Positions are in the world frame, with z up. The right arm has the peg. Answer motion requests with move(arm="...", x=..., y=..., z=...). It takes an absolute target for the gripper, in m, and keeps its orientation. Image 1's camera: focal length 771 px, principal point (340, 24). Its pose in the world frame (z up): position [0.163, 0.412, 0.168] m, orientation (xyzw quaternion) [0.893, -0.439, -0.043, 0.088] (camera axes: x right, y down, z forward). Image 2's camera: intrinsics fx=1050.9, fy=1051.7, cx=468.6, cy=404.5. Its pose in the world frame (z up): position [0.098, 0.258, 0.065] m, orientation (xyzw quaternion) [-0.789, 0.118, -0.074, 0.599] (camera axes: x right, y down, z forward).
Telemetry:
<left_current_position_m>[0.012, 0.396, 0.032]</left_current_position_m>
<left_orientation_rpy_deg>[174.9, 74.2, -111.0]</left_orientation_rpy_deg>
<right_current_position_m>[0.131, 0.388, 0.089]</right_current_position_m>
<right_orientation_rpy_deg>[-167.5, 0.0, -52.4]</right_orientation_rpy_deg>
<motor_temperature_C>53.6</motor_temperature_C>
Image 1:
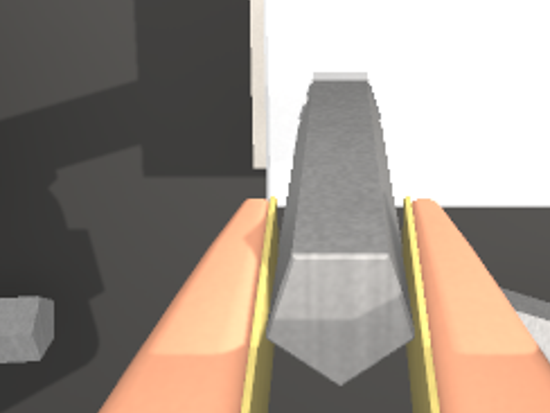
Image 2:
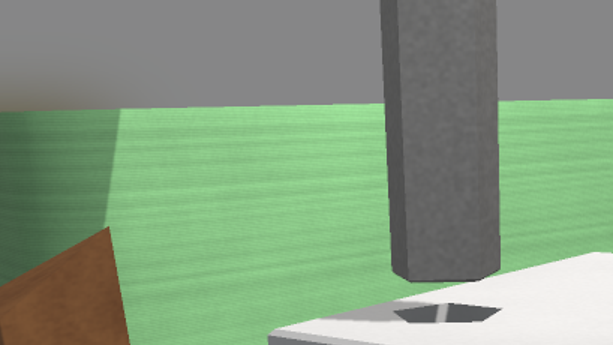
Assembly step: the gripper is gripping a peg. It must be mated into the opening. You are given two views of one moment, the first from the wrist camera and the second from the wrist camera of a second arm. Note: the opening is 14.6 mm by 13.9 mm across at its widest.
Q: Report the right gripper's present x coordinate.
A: 0.131
